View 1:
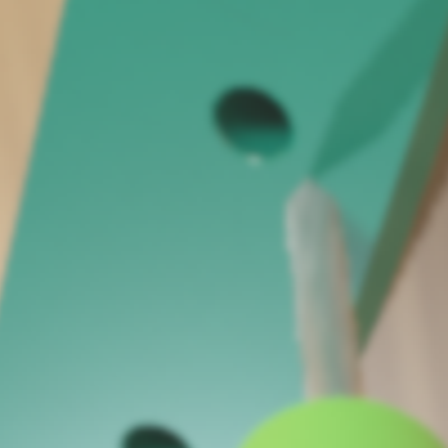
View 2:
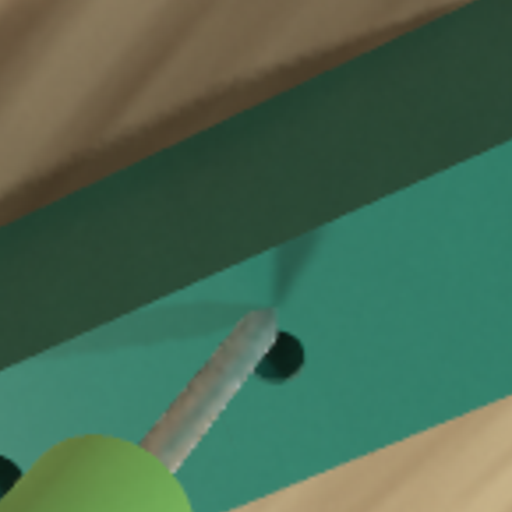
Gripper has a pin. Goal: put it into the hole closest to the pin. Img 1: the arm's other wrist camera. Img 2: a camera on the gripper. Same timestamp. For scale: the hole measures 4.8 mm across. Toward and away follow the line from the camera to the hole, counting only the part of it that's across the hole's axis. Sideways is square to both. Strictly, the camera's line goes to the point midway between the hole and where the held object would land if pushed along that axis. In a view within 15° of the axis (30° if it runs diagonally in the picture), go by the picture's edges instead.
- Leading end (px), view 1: [309, 181]
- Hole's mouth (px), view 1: [252, 124]
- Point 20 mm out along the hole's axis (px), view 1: [156, 274]
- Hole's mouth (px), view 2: [275, 357]
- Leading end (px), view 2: [274, 309]
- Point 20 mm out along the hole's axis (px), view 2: [273, 493]
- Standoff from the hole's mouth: 0.2 mm
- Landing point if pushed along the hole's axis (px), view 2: [274, 307]
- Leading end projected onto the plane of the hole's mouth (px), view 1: [310, 179]
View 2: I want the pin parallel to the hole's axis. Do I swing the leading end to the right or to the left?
Left
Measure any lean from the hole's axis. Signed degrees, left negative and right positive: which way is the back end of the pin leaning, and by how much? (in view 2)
-15.3°
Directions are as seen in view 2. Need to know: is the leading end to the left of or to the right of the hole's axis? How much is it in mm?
Left, 0.2 mm
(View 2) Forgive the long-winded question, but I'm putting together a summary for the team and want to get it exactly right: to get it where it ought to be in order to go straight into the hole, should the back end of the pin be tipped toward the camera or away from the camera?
Away
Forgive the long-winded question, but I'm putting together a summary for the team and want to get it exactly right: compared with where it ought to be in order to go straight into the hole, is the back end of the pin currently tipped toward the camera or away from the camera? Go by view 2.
Toward
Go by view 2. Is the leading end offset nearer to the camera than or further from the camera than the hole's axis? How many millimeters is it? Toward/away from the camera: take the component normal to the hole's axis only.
Nearer, 4.7 mm
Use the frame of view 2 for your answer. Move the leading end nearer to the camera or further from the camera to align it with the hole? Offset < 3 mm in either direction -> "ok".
Further
